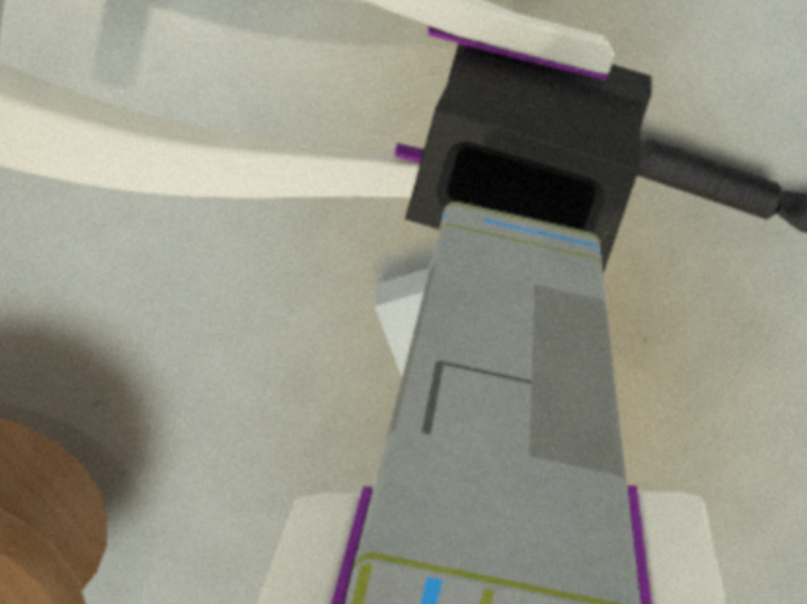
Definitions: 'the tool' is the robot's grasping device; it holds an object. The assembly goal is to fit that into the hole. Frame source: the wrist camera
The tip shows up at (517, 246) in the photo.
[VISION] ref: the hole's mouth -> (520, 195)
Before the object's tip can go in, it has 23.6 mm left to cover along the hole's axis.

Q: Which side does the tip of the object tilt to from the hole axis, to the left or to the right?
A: Left
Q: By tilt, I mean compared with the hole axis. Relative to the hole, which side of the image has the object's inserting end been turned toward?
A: Left
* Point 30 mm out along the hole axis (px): (498, 281)
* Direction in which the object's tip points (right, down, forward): [-0.01, -0.27, 0.96]
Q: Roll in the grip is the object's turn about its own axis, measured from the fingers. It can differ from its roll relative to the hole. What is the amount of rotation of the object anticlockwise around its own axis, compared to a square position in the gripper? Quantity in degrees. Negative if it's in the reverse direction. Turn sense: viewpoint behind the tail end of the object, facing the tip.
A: -14
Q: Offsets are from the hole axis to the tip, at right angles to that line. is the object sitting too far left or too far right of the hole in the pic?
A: too far right
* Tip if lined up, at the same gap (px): (503, 260)
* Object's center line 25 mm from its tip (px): (512, 317)
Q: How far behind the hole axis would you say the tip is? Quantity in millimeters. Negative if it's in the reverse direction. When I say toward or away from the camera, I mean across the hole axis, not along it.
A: -2
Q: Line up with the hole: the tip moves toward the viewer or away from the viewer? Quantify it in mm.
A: Away, 2 mm
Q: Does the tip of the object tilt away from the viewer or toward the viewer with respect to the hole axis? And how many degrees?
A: Away, 6°
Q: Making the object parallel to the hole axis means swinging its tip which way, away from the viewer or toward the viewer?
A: Toward
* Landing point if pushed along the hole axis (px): (532, 182)
